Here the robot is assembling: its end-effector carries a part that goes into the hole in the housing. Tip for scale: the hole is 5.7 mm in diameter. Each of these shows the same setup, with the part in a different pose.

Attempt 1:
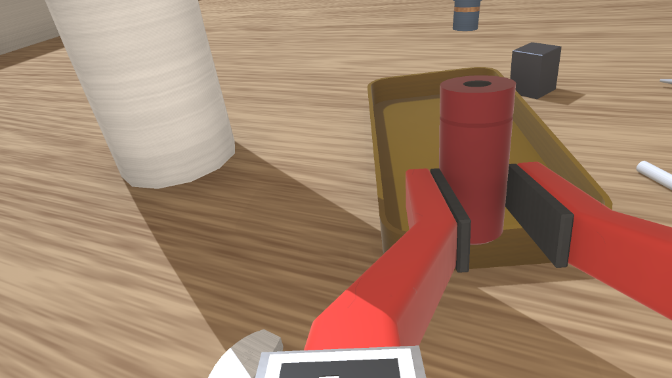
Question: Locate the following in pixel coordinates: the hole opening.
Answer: x=477, y=83
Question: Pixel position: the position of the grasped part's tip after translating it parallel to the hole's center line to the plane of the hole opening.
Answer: x=462, y=84

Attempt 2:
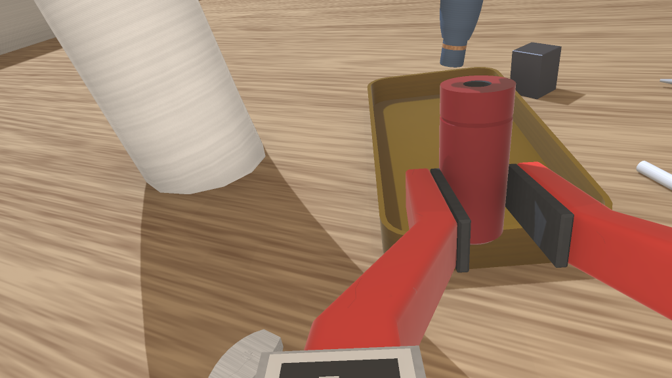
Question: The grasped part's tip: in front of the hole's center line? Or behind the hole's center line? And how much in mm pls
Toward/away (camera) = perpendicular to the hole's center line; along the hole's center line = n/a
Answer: behind, 0.9 mm
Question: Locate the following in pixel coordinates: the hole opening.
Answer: x=477, y=83
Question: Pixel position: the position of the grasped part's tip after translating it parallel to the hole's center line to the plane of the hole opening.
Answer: x=450, y=83

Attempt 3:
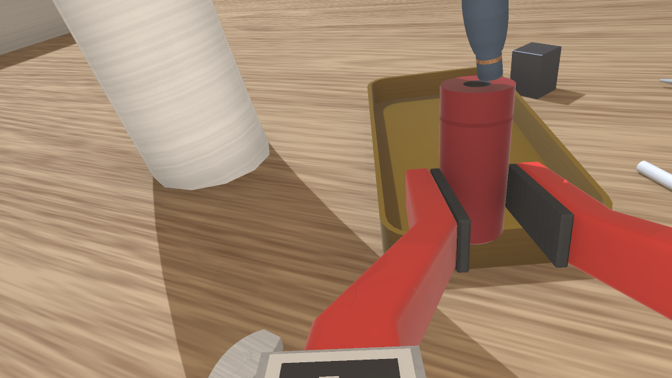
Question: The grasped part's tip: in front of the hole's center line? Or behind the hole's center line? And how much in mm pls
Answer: in front, 2.2 mm
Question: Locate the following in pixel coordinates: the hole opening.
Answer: x=477, y=83
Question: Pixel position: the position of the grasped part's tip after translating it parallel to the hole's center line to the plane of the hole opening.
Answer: x=489, y=85

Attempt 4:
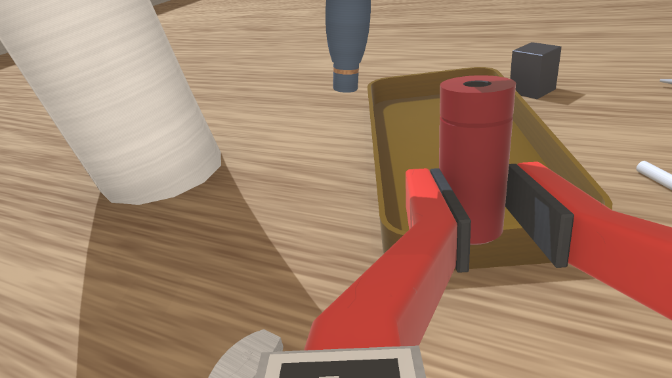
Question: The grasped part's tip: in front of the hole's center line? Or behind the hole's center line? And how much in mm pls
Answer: in front, 11.3 mm
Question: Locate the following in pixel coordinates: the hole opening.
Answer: x=477, y=83
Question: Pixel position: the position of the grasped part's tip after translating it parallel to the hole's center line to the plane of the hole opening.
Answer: x=346, y=102
